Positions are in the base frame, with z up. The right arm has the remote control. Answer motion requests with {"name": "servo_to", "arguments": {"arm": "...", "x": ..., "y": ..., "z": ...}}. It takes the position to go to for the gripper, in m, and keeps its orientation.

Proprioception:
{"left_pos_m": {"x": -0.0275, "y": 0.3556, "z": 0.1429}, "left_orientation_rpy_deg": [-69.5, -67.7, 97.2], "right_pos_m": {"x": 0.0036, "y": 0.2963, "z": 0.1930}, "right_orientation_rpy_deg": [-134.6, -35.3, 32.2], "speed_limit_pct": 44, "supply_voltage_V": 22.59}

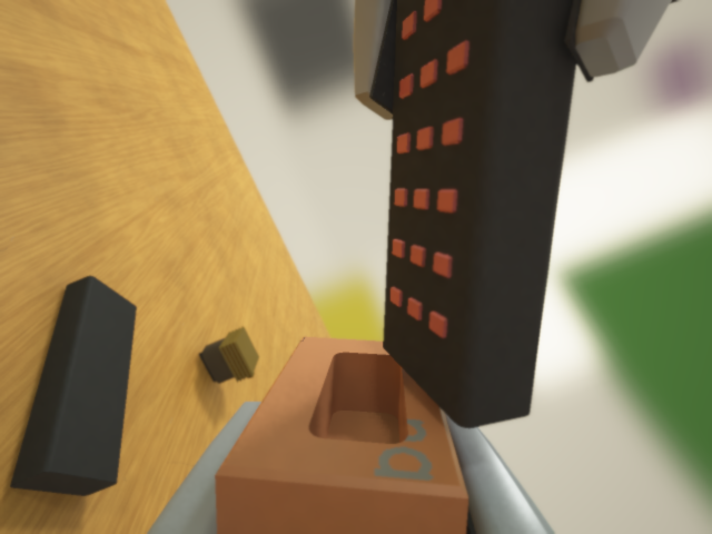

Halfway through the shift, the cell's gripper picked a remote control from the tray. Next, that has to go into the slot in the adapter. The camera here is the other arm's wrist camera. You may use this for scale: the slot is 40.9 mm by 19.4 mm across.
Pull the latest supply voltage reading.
22.59 V

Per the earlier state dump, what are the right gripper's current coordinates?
{"x": 0.0036, "y": 0.2963, "z": 0.1930}
